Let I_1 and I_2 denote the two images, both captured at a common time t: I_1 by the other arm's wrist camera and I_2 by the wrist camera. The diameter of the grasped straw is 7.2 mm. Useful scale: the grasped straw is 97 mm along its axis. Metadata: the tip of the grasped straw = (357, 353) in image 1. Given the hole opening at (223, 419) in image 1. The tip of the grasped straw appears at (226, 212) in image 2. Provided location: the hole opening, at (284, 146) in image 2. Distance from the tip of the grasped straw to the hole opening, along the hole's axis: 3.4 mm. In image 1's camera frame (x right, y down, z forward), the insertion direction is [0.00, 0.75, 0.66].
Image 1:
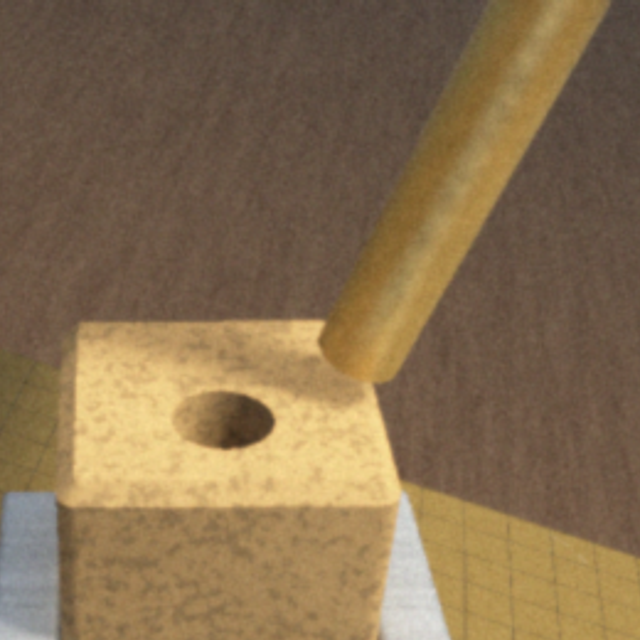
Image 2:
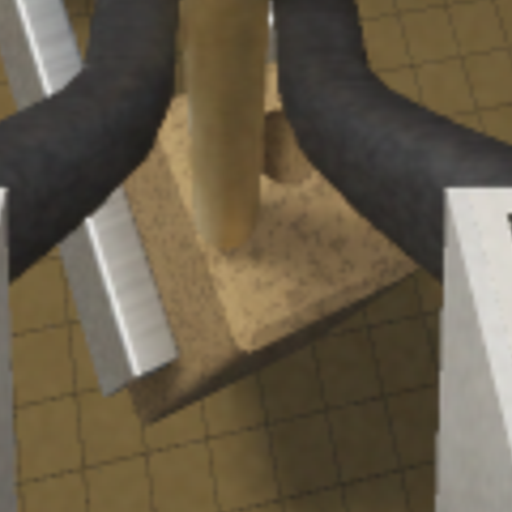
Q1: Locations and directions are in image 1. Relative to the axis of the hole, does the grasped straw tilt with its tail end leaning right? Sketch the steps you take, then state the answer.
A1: Leading end at (357, 353)
20 mm back along its center line: (471, 143)
If it were straight, that would be at (389, 116)
The difference has a component of 84.1 px right
At about 13.98 px/mm, that's 84.1 / 13.98 = 6.0 mm
Its tail end leans asin(6.0 / 20) = 17° that way, so its leading end points left
Answer: yes
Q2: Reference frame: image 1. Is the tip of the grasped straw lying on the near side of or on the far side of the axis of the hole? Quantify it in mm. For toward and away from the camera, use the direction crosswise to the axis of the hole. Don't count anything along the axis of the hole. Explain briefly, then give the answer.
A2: Image 1: leading end at (357, 353), hole at (223, 419)
Image 2: leading end at (226, 212), hole at (284, 146)
Let g be the gap along the axis, d the offset away from image 1's camera, and s the offset to the right in image 1
s ≈ 10.5 mm
In image 1 it looks 6.0 mm out along the axis: 0.83 g + 0.56 d - 0.03 s = 6.0
In image 2 it looks 0.5 mm across the axis (right is positive): 0.88 d - 0.48 s = 0.5
Solving: g = 3.4 mm, d = 6.3 mm
Answer: far side, 6.3 mm
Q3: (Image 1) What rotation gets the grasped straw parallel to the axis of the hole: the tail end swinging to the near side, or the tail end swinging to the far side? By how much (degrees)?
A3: far side, 5 degrees
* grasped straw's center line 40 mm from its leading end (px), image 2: (226, 63)
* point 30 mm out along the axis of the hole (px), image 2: (385, 44)
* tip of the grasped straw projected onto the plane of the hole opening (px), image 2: (216, 222)
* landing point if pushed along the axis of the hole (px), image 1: (353, 388)
